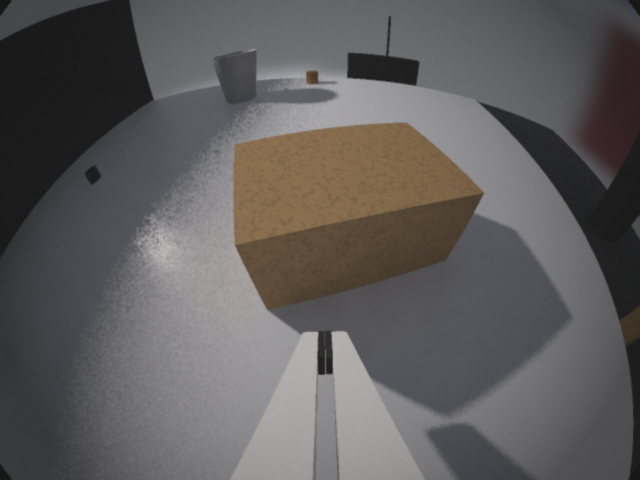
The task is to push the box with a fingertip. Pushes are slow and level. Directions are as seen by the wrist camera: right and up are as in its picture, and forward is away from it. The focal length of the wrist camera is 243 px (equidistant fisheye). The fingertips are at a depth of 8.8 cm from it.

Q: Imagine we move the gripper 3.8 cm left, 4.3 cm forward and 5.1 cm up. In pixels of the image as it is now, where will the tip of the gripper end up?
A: (255, 217)

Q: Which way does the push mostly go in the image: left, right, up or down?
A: up

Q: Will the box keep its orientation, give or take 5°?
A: No.

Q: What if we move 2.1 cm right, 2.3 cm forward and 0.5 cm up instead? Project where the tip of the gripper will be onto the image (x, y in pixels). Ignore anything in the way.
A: (368, 309)

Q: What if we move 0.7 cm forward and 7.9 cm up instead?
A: (325, 141)

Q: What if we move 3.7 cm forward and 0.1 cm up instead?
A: (323, 310)
